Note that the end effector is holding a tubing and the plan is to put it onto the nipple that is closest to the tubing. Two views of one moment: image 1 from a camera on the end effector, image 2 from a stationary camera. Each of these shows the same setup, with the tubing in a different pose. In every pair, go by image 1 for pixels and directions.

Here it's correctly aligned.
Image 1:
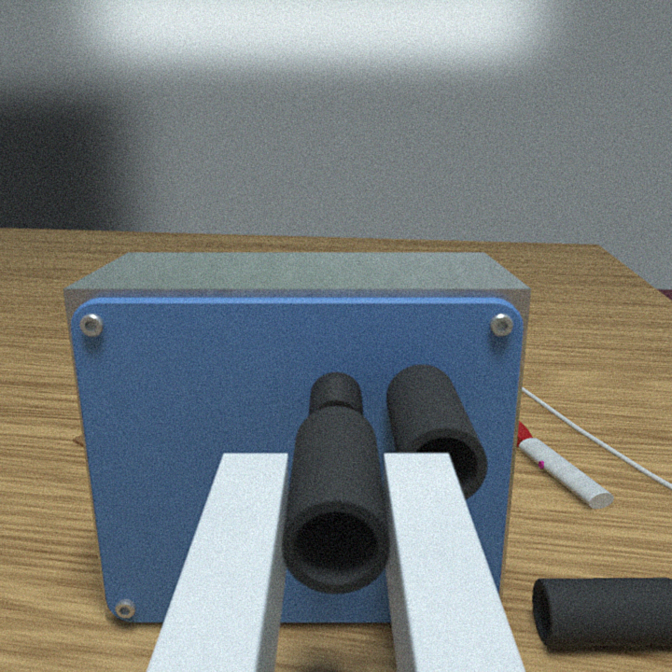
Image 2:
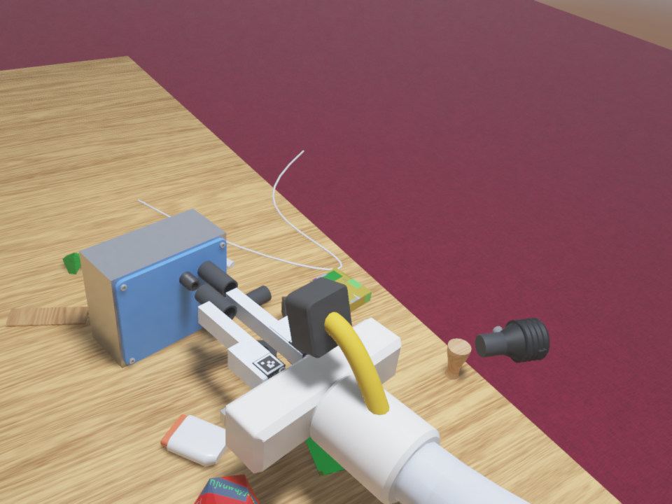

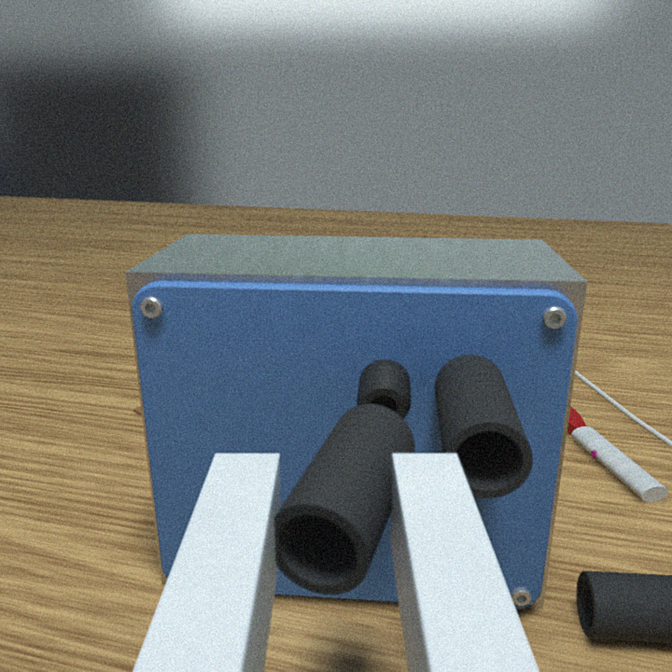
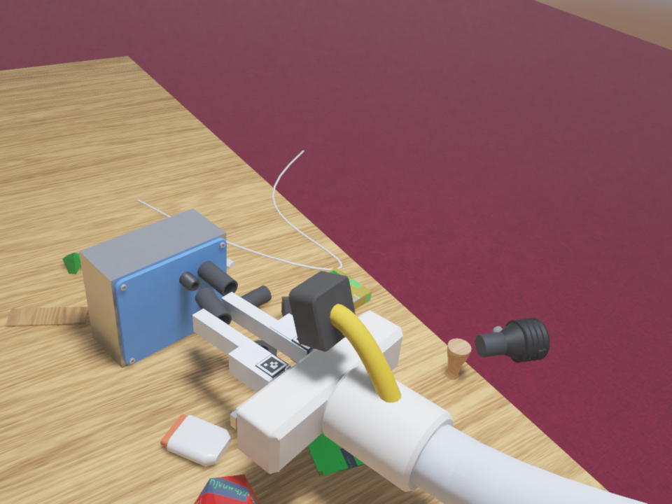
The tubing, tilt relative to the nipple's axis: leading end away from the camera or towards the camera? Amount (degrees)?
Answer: 1° towards
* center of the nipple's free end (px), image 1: [383, 408]

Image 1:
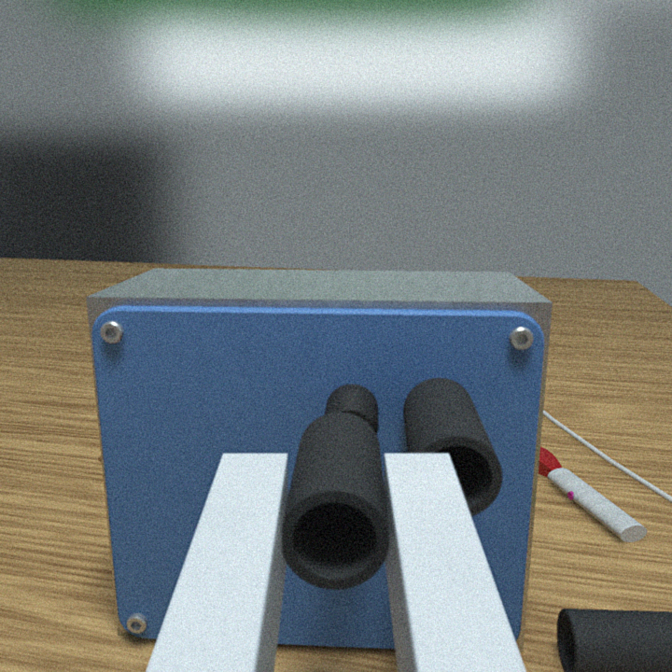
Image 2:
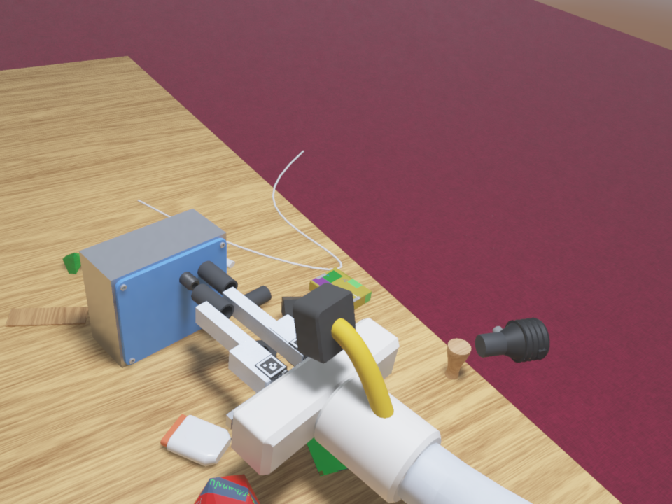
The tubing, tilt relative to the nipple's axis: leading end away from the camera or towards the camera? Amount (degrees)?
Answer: 1° away
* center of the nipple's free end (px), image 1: [350, 431]

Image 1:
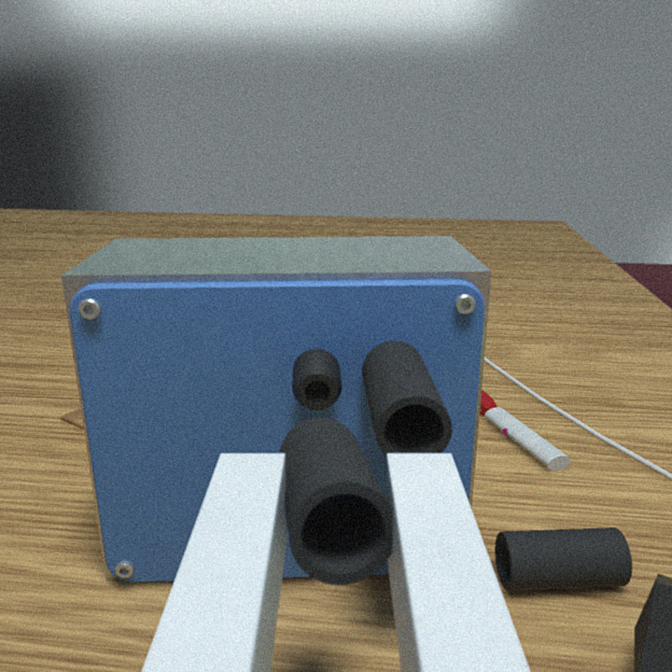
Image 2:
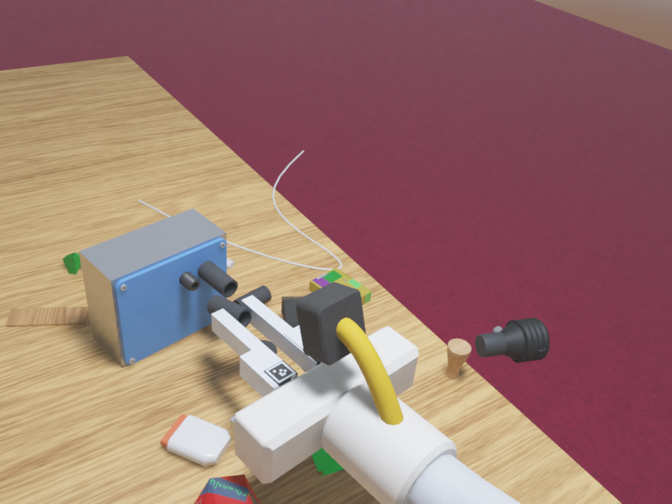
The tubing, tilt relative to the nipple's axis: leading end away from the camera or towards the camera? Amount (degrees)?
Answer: 10° away
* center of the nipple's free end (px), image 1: [317, 392]

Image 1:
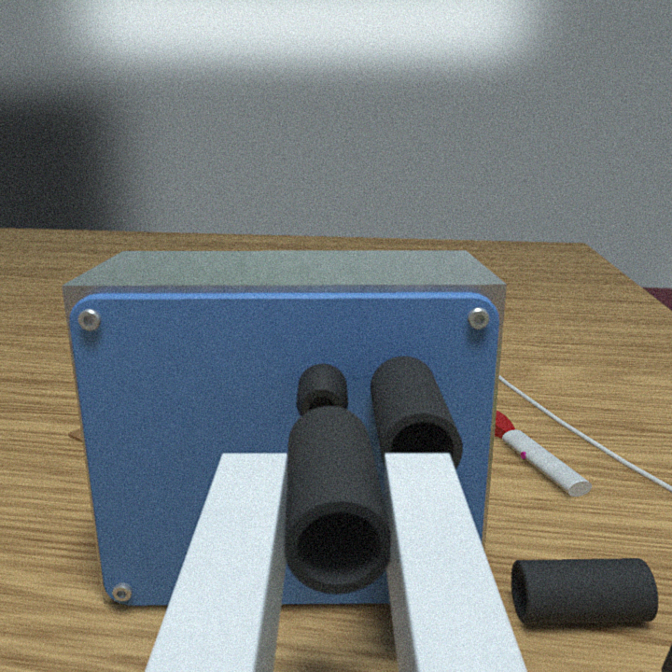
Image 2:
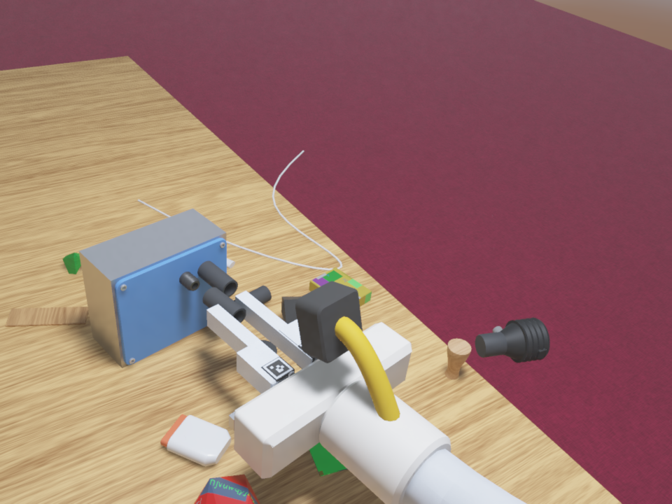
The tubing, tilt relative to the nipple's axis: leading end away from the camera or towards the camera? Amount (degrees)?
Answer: 0°
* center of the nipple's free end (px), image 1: [322, 408]

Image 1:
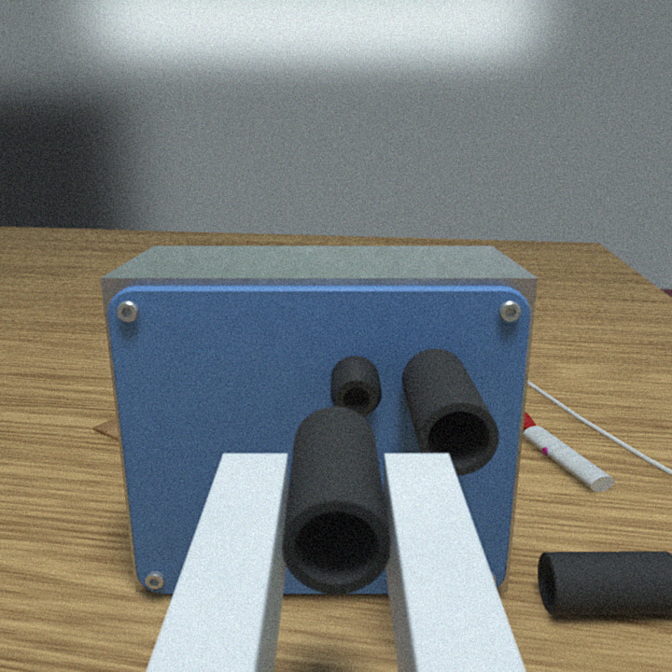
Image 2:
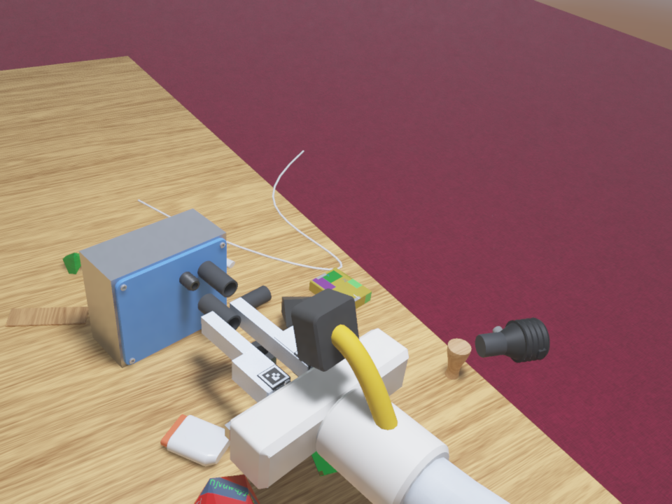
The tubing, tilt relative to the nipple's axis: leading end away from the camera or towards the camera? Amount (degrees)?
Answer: 0°
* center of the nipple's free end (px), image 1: [356, 399]
